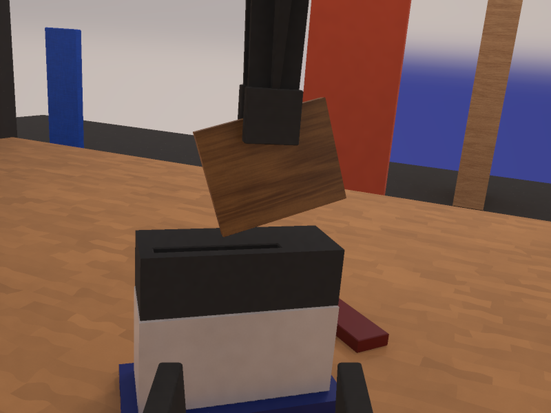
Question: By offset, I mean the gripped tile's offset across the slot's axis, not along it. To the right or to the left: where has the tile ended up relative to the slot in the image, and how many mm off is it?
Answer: To the right, 33 mm

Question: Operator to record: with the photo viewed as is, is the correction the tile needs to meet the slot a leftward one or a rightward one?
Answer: Leftward

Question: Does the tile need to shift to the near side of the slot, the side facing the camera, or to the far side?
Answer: far

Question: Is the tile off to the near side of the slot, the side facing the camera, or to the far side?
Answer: near

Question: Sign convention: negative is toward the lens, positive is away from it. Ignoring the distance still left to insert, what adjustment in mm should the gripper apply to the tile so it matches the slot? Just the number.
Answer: 5

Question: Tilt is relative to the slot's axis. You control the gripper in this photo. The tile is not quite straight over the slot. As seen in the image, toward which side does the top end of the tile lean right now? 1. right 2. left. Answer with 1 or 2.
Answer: 2

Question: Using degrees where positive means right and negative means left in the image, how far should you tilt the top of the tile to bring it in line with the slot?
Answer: 18°
